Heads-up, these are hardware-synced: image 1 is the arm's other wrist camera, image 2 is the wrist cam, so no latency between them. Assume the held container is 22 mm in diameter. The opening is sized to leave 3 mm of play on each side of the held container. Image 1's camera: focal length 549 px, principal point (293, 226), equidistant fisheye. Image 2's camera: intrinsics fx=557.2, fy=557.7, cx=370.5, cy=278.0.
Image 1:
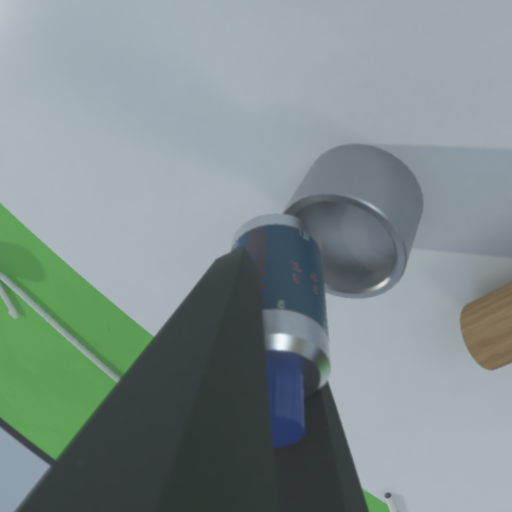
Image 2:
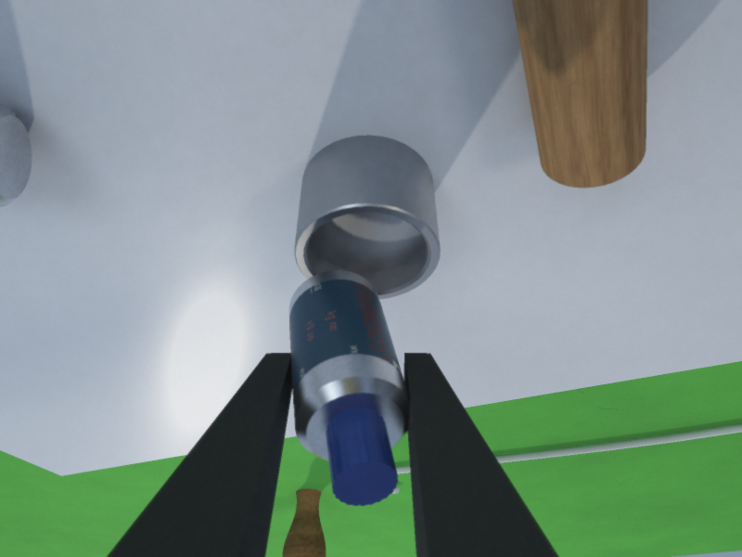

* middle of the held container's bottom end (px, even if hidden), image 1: (276, 244)
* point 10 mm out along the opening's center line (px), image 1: (326, 276)
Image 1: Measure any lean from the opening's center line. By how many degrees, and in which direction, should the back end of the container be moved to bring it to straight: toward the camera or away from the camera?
10°, away from the camera
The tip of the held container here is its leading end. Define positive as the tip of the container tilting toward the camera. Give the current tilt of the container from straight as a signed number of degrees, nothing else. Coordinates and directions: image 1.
-10
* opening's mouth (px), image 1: (339, 250)
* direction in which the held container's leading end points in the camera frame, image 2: [-0.15, -0.52, 0.84]
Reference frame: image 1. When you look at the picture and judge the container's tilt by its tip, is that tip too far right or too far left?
The tip is too far left.
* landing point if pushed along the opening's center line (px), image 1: (282, 234)
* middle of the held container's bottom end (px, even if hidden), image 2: (334, 304)
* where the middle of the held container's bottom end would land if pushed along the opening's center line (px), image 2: (334, 290)
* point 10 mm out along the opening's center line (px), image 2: (367, 292)
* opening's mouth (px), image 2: (367, 257)
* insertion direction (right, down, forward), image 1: [0.35, -0.59, 0.72]
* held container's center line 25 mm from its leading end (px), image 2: (345, 372)
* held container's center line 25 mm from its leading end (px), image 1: (275, 319)
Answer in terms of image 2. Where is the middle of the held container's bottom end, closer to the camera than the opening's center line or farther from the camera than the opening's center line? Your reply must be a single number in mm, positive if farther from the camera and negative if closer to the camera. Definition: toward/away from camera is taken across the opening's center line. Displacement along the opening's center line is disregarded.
12.9
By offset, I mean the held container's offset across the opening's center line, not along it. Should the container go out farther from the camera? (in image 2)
No
